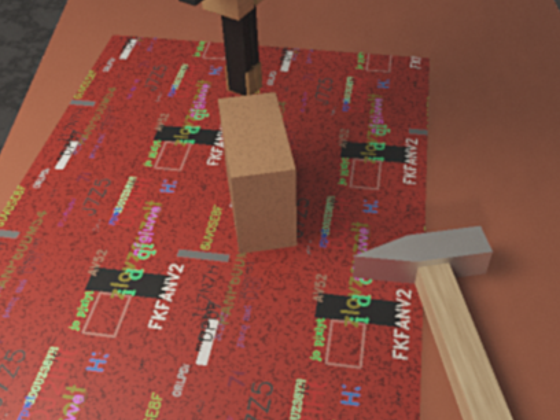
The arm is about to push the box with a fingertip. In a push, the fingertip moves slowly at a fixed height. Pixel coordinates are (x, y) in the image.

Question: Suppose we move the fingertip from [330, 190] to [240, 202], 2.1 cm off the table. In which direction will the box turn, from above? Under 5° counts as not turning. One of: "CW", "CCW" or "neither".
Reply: CW
